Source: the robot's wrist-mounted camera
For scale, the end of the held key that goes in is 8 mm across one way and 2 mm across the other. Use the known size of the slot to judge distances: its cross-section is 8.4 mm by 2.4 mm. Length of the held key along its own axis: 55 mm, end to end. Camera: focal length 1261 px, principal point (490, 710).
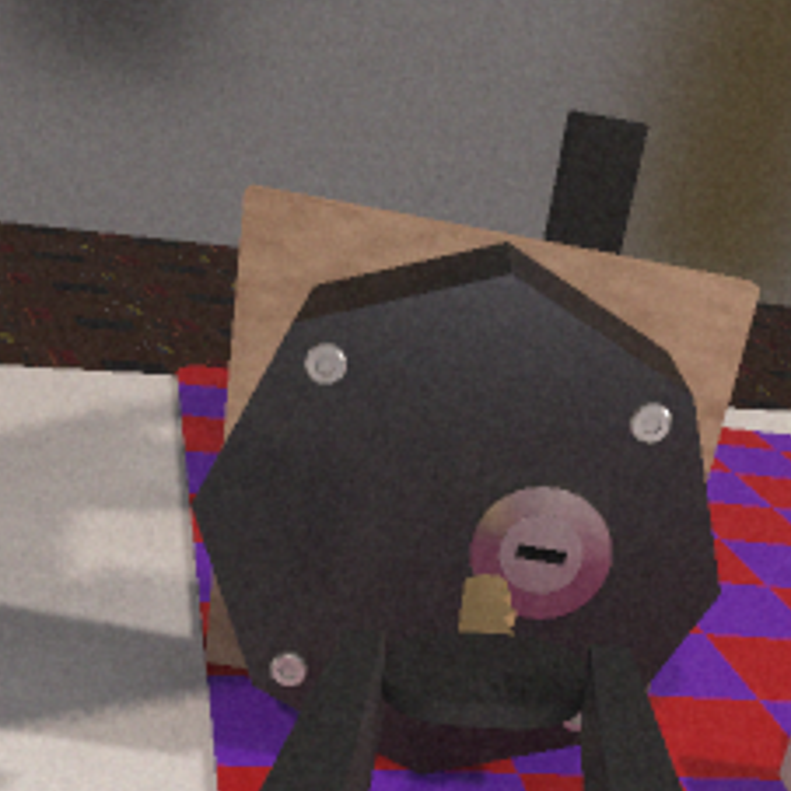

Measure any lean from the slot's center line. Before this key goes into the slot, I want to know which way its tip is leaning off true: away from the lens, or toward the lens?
Away from the lens

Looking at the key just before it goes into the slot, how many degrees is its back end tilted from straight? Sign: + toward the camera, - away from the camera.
+6°

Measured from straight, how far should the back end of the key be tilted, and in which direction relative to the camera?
6°, away from the camera

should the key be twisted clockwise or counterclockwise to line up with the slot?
clockwise

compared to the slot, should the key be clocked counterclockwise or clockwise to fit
clockwise

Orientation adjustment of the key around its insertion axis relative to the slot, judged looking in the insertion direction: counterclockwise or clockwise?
clockwise

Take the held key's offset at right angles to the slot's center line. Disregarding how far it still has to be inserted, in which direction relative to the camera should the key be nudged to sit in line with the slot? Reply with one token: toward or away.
away

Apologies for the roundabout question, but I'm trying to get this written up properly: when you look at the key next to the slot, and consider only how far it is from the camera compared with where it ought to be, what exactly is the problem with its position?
It's too close to the camera

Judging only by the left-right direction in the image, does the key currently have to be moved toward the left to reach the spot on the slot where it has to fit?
No
